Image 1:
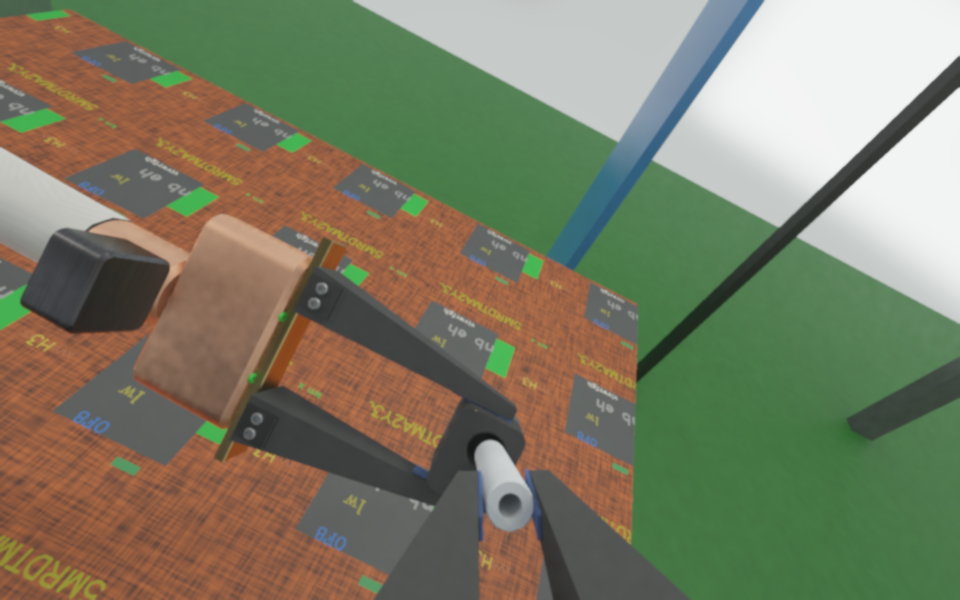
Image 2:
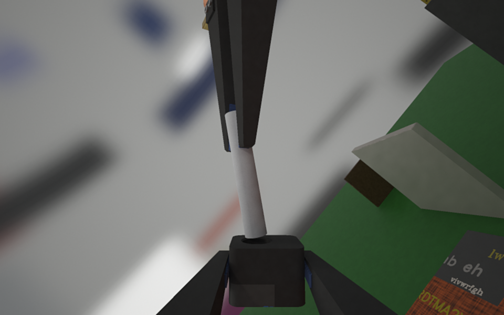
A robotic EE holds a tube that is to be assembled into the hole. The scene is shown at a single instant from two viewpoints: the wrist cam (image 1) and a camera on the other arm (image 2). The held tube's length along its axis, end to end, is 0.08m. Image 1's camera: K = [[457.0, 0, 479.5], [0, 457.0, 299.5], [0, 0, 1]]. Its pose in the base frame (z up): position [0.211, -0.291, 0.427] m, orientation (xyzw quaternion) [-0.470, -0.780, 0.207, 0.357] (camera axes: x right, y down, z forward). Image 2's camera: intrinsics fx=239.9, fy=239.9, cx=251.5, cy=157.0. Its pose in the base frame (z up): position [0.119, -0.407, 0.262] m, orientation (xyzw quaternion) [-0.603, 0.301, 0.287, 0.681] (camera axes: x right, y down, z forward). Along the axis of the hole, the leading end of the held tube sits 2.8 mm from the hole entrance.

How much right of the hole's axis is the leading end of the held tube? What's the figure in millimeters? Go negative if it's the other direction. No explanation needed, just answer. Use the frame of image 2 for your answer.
-0.3

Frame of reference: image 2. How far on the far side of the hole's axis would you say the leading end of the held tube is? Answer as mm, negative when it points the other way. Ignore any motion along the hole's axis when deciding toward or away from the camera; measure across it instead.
+2.2

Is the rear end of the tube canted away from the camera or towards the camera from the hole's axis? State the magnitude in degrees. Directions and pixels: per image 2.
towards, 2°

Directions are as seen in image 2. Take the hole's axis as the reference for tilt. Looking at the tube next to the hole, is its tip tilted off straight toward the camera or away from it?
Its tip is tilted off away from the camera.

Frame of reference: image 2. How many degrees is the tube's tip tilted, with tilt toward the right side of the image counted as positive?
10°
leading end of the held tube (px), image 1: (490, 456)
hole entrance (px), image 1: (485, 452)
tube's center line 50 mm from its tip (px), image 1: (500, 481)
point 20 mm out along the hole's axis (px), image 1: (486, 468)
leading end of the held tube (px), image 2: (256, 234)
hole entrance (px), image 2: (256, 240)
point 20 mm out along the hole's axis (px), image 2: (256, 207)
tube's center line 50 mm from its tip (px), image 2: (242, 157)
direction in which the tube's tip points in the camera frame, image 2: [0.17, 0.98, -0.07]
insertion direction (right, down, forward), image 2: [0.00, 0.99, -0.11]
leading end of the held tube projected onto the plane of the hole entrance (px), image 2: (256, 239)
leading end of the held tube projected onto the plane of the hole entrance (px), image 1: (490, 454)

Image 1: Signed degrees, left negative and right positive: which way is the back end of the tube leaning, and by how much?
+3°
